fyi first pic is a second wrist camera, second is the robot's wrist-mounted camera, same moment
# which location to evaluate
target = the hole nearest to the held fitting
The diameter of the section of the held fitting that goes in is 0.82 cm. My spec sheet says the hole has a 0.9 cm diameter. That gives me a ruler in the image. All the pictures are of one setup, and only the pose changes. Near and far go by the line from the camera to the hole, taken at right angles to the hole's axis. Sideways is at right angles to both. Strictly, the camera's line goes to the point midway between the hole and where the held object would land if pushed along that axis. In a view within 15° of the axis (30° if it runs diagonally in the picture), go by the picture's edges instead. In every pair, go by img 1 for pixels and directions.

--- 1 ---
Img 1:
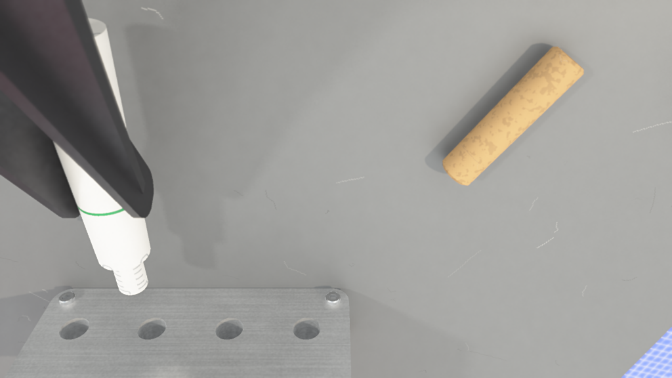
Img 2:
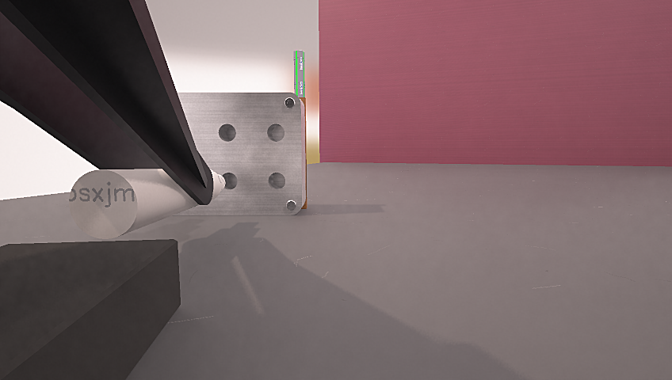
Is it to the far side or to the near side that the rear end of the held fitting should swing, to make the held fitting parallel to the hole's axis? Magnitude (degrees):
Far side, 2°

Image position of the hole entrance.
[151, 328]

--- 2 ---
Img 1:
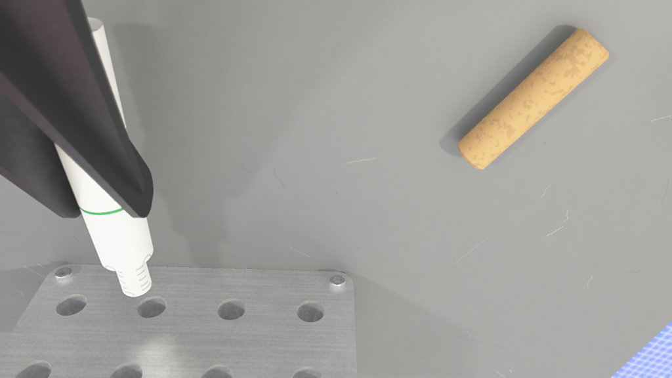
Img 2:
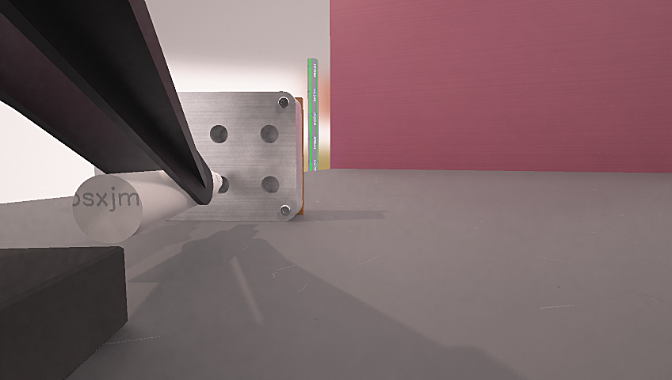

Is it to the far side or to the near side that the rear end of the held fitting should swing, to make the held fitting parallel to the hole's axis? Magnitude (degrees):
Near side, 2°

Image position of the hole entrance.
[151, 306]

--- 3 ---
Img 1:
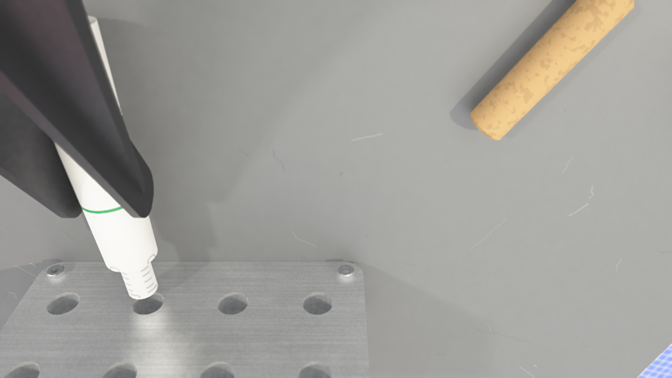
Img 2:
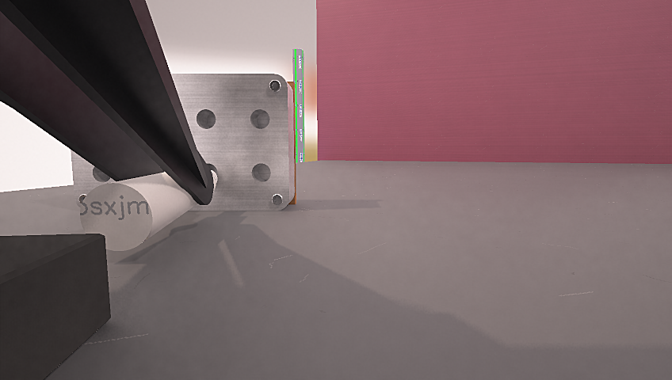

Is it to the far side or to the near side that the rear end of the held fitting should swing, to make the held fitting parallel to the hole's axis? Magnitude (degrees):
Near side, 4°

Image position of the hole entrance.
[148, 303]

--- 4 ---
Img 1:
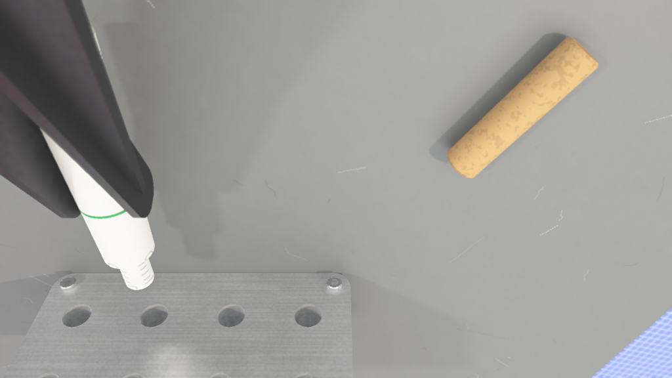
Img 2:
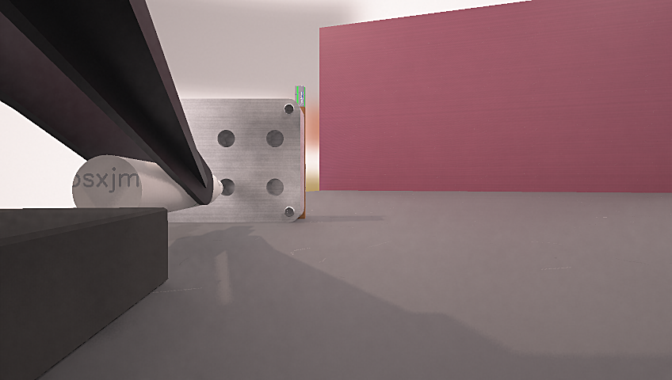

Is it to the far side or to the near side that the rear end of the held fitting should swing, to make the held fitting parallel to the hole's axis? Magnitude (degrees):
Far side, 1°

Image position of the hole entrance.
[153, 315]

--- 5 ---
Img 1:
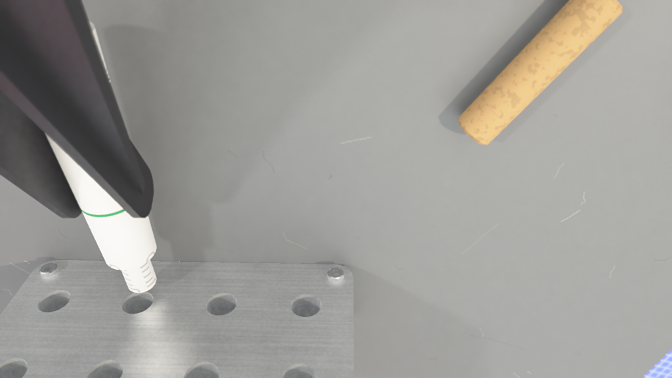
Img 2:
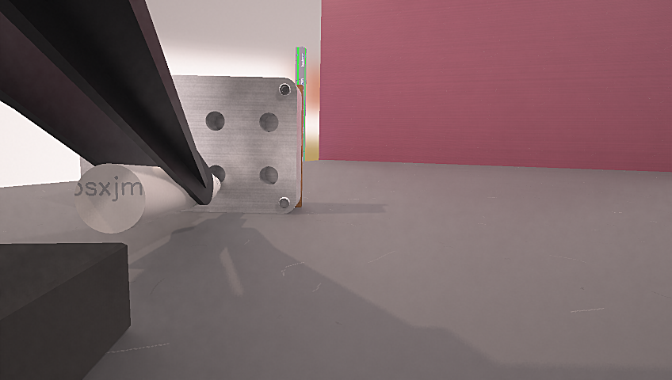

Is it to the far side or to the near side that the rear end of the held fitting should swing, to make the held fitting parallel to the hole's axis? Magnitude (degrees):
Far side, 3°

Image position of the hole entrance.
[137, 302]

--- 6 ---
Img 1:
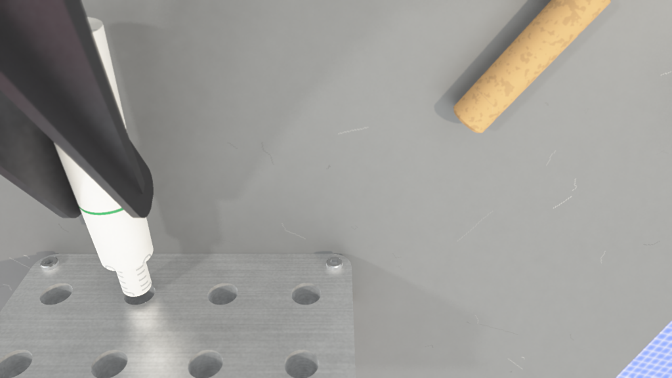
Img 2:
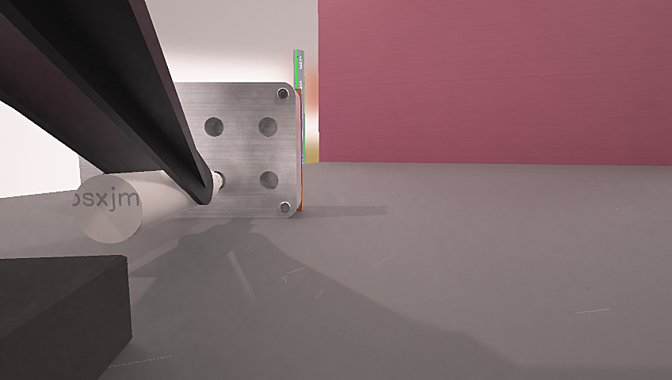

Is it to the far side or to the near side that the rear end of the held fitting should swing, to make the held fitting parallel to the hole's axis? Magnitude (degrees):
0°

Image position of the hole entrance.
[139, 293]
